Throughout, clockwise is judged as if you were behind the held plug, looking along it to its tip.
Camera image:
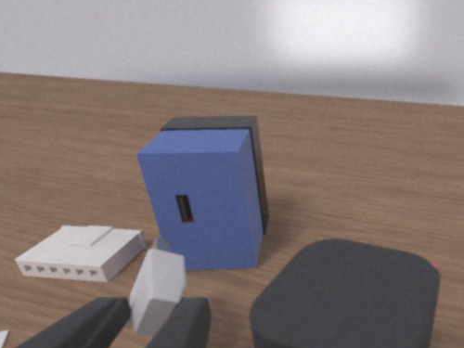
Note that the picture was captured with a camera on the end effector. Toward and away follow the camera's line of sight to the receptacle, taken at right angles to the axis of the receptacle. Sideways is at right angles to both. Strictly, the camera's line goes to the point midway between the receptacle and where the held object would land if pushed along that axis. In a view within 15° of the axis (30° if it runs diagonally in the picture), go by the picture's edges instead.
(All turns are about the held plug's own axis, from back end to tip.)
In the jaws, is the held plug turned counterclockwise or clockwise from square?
Clockwise
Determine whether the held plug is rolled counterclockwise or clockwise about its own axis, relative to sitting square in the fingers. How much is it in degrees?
33° clockwise
